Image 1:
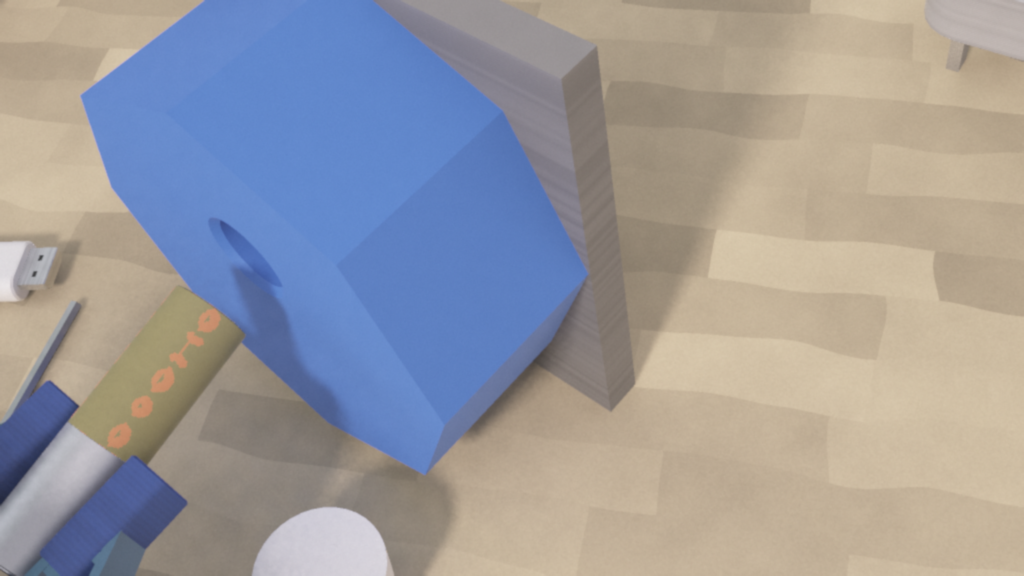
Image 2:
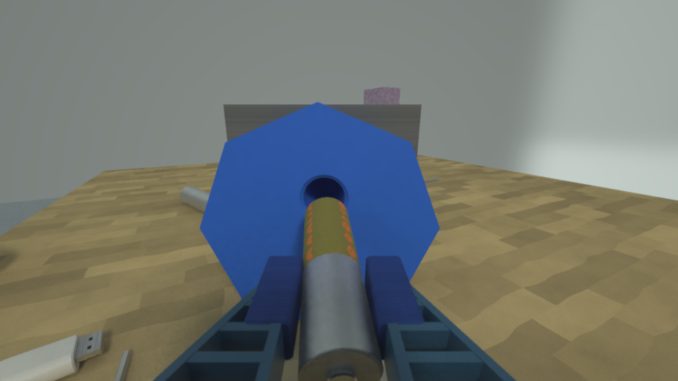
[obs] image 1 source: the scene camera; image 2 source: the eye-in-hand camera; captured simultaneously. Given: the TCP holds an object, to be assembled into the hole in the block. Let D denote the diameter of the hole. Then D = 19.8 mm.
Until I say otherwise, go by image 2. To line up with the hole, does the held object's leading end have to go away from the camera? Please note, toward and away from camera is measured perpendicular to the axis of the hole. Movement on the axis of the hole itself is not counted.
no

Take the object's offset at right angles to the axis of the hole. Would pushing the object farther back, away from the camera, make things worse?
Yes

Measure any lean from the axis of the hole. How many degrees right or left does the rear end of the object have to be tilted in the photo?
5° left.

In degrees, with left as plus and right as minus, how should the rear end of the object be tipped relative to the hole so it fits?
+5°

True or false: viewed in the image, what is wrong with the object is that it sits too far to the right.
True

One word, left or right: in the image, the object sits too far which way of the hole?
right

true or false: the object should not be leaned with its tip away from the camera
false

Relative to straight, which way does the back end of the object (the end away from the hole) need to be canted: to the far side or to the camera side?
Camera side
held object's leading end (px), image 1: (212, 310)
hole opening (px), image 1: (246, 258)
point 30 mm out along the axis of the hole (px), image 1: (140, 352)
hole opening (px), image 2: (324, 198)
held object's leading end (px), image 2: (326, 215)
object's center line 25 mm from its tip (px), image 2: (329, 253)
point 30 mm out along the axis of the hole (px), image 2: (321, 223)
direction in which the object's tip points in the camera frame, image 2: [-0.08, -0.45, 0.89]
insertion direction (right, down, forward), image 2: [0.00, -0.28, 0.96]
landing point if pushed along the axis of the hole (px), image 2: (327, 206)
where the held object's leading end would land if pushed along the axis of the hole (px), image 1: (255, 271)
